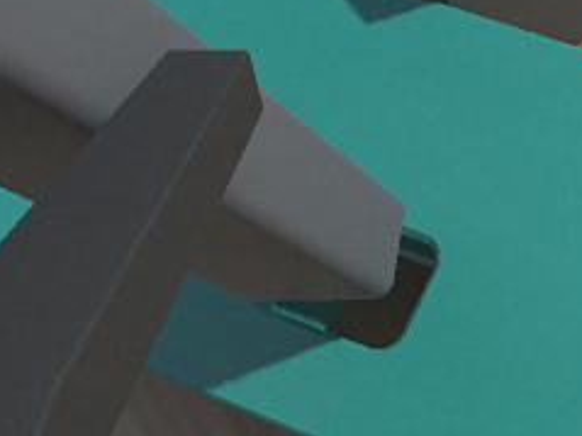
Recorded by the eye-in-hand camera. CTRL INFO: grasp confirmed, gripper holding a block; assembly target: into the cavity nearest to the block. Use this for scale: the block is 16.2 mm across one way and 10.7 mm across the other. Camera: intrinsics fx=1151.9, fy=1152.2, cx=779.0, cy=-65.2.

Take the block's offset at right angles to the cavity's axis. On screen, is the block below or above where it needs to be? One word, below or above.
above
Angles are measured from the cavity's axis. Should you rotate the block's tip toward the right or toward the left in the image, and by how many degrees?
Toward the left, 2°
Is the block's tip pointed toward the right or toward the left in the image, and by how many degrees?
Toward the right, 2°
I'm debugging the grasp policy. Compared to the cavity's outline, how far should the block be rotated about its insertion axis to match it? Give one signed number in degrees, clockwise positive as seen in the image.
20°
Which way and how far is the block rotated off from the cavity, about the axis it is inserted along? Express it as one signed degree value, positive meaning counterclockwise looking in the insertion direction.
+20°
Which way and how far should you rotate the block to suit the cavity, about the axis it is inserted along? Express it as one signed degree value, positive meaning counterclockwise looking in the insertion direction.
-20°
